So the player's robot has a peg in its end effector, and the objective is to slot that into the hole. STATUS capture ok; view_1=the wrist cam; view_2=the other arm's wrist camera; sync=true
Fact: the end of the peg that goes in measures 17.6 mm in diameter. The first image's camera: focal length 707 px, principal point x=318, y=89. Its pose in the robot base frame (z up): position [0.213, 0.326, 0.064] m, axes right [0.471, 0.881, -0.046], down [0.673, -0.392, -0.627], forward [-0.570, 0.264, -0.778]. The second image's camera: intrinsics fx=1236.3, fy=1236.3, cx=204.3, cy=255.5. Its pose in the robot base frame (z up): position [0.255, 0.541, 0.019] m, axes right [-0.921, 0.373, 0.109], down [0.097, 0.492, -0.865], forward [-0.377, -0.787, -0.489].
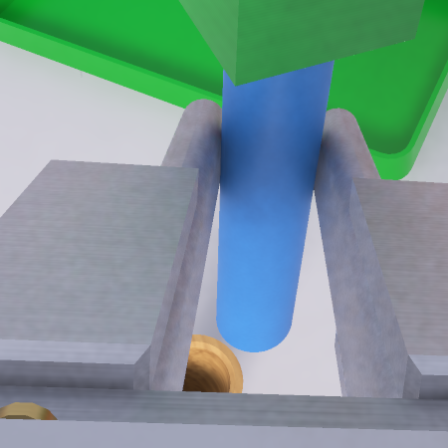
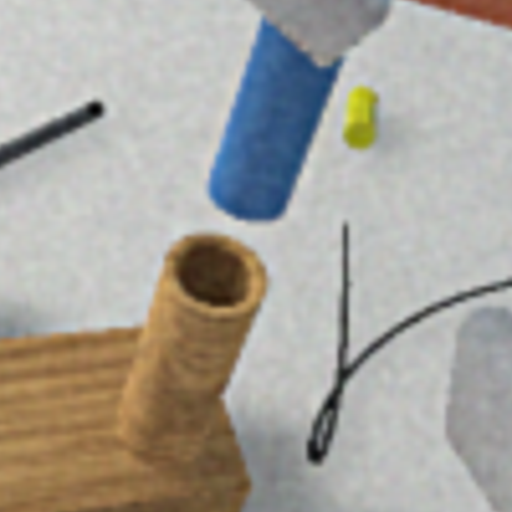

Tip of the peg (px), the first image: x=254, y=316
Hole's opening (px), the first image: x=195, y=379
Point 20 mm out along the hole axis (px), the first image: x=209, y=342
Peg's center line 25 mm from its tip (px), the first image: x=260, y=252
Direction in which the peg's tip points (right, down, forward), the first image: [-0.11, 0.74, 0.66]
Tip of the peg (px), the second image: x=246, y=196
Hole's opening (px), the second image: x=216, y=273
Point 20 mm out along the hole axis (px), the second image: x=236, y=216
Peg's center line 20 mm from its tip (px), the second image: x=274, y=118
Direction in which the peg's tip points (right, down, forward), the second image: [-0.25, 0.74, 0.62]
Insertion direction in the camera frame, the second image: [-0.22, 0.63, 0.74]
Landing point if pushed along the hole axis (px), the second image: x=210, y=298
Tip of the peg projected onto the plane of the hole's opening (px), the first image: x=225, y=383

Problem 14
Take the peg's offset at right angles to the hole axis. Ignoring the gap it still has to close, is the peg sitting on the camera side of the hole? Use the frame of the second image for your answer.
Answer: Yes

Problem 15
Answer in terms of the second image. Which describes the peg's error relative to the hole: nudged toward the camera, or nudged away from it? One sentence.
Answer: It's nudged toward the camera.

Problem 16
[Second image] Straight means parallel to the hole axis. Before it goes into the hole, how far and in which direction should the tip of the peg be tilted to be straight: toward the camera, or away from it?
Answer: 10° away from the camera

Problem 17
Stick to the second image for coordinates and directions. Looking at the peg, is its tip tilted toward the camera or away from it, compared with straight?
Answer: toward
